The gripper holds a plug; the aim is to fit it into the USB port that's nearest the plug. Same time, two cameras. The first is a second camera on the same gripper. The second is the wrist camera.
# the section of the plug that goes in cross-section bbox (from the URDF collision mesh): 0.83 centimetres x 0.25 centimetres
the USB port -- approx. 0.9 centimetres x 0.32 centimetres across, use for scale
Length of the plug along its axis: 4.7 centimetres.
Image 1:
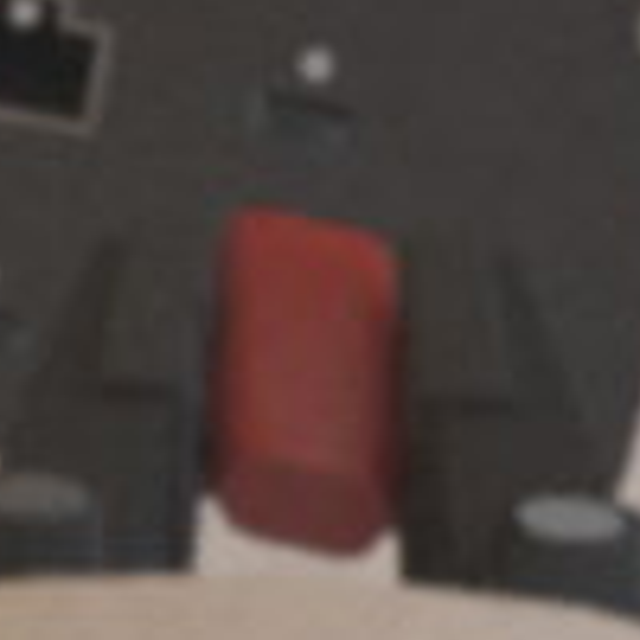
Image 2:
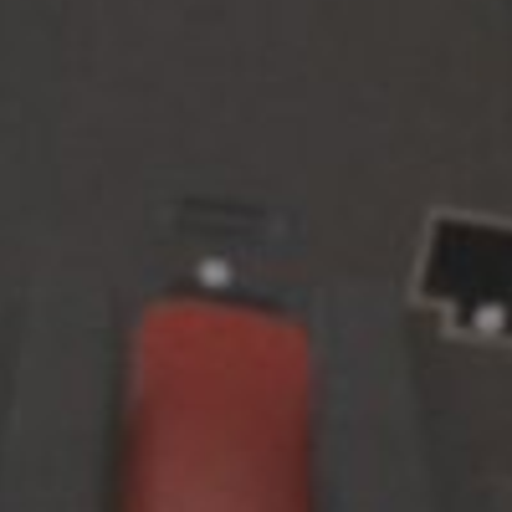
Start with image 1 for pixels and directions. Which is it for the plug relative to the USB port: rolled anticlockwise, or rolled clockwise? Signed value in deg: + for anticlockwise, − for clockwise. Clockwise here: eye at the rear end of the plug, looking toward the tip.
-2.9

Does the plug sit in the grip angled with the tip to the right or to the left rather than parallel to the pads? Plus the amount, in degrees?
left, 1.0°

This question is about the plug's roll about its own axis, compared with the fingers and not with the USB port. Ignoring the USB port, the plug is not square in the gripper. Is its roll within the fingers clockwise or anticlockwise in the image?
Clockwise

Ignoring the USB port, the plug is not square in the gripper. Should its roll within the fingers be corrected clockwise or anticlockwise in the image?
Anticlockwise

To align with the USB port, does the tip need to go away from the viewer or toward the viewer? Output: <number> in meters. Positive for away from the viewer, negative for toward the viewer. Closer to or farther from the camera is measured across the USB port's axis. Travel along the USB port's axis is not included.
-0.0021

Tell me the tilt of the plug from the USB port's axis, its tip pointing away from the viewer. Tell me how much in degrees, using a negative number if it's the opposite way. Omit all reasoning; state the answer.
-0.1

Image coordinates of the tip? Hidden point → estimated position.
[301, 228]

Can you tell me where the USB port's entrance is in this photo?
[304, 120]

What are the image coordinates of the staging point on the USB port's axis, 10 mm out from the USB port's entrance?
[305, 158]

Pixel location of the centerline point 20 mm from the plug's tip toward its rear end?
[302, 330]

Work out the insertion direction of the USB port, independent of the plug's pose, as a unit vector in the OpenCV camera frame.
[0.10, -0.35, 0.93]

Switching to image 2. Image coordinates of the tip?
[223, 302]

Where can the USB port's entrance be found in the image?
[224, 221]

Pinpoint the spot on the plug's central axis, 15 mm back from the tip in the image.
[220, 401]

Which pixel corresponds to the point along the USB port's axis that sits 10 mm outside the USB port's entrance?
[222, 274]

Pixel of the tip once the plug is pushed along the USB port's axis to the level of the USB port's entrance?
[227, 196]

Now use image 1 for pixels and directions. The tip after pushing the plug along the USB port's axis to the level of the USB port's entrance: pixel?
[300, 147]

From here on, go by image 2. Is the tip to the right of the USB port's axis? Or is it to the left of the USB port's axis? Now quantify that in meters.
right, 0.0002 m
